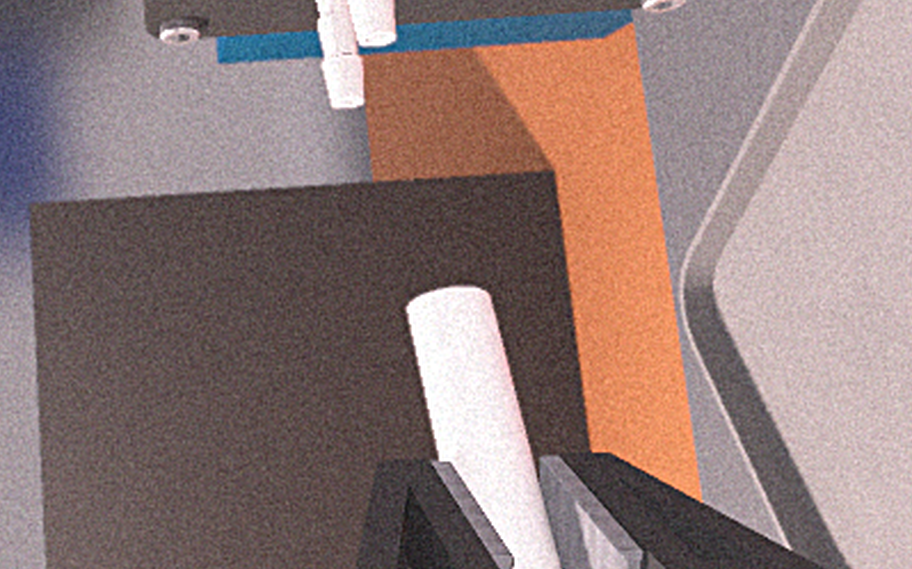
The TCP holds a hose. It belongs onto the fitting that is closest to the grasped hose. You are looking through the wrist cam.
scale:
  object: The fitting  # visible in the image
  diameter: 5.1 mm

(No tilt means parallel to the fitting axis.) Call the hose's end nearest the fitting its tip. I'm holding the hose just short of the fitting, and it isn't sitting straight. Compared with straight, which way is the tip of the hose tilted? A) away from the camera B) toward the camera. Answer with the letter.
A

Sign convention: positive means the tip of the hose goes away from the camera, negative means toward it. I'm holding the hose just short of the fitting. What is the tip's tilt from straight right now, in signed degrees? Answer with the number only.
11

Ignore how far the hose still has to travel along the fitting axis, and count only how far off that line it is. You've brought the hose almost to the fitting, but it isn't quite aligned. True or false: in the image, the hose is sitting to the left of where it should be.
False

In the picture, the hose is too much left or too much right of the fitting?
Too much right

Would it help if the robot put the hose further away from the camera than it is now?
No

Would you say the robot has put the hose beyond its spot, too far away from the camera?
Yes

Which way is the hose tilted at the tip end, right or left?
Left

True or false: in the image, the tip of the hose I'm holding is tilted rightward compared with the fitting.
False
